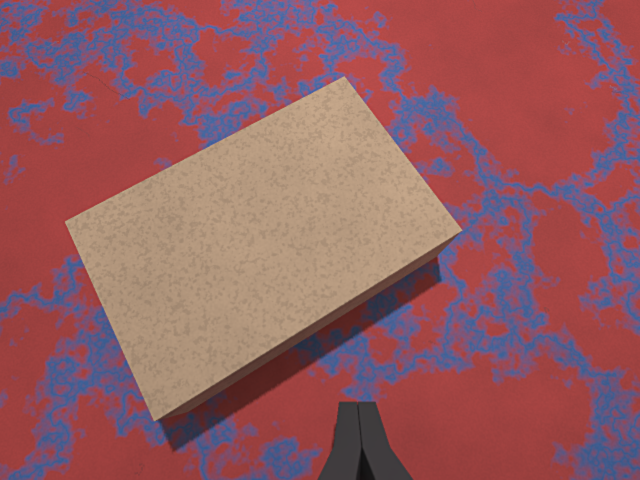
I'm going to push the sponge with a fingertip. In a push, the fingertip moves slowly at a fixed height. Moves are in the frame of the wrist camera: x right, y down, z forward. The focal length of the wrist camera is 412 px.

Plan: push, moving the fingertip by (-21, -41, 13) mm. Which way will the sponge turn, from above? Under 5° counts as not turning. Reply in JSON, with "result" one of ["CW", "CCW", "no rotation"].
{"result": "no rotation"}

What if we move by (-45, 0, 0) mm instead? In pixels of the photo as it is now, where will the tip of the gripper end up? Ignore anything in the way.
(209, 419)

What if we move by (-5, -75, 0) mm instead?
(339, 172)
